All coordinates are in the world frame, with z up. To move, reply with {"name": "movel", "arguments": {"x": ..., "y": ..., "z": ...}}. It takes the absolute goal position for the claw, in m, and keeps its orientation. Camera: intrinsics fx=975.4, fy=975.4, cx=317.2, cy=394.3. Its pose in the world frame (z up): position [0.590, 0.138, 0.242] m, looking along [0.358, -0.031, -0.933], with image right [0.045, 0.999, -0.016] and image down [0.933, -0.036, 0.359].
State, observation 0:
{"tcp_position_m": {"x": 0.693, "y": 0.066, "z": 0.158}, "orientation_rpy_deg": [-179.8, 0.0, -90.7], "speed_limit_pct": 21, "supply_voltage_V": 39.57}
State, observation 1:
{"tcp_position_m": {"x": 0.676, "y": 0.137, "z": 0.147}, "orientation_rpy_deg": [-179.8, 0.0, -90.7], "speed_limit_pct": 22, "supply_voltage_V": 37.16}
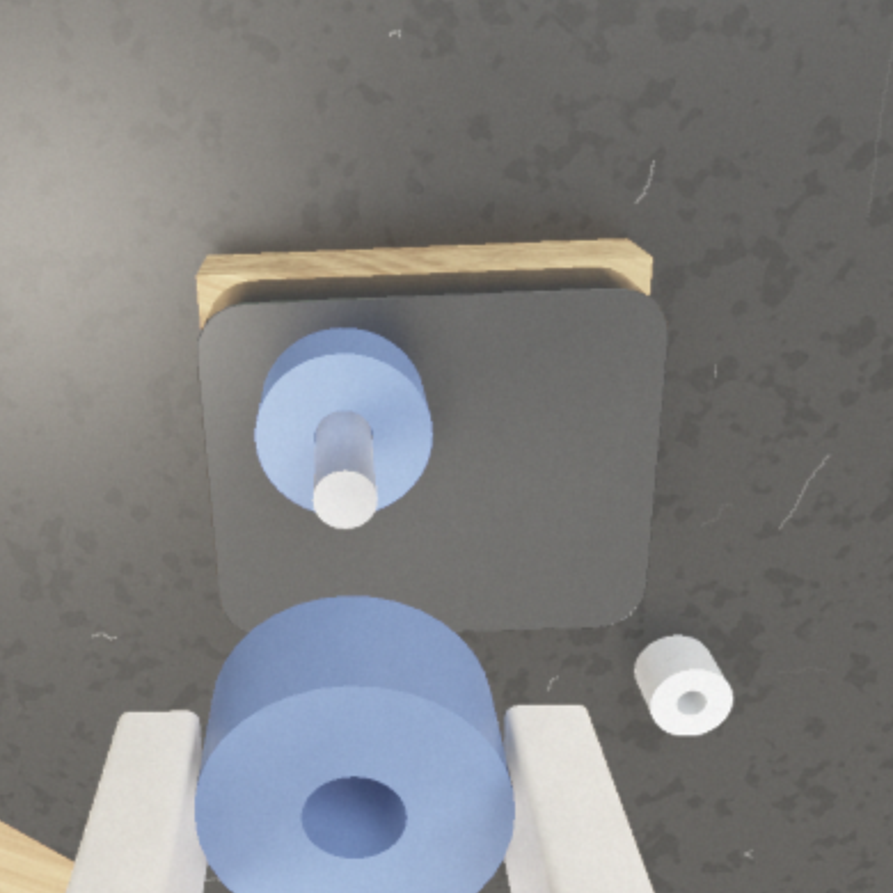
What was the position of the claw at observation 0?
{"x": 0.693, "y": 0.066, "z": 0.158}

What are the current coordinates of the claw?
{"x": 0.676, "y": 0.137, "z": 0.147}

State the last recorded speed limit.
22%
